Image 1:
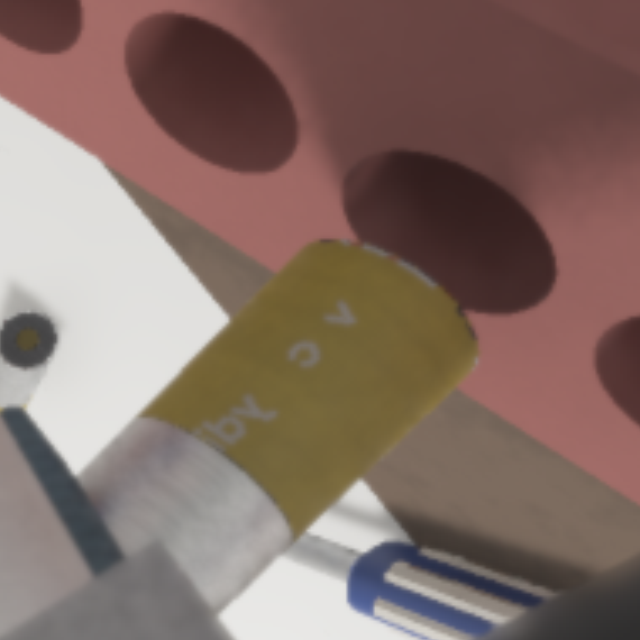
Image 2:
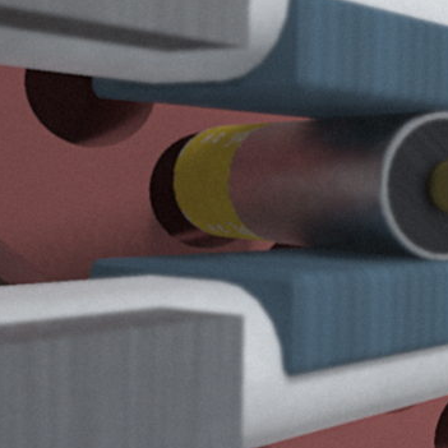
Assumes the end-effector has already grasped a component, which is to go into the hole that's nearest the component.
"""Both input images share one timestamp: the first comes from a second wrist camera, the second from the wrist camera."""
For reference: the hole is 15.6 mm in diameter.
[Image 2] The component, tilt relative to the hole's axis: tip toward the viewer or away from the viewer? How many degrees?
1° toward

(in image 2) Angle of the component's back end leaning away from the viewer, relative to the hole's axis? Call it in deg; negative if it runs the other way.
1

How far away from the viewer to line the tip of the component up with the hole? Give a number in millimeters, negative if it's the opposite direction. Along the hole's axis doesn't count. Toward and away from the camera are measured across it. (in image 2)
0

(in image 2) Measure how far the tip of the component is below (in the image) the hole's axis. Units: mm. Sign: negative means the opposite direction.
-1

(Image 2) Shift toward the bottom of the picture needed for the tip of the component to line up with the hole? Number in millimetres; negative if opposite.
1

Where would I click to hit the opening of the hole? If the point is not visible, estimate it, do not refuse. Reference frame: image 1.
[442, 235]

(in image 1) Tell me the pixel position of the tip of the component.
[386, 307]

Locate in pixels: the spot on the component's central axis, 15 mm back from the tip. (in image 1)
[227, 464]

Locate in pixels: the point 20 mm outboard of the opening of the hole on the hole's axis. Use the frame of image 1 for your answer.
[229, 447]

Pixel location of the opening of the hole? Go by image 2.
[208, 190]

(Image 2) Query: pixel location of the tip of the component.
[227, 181]

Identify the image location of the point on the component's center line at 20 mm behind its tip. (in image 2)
[298, 182]

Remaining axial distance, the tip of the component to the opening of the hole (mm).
5 mm

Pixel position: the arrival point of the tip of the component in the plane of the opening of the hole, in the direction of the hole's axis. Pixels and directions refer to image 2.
[211, 180]

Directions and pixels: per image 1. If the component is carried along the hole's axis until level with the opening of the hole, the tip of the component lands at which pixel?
[444, 248]

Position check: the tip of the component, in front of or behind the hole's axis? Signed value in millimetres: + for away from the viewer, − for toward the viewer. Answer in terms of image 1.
1
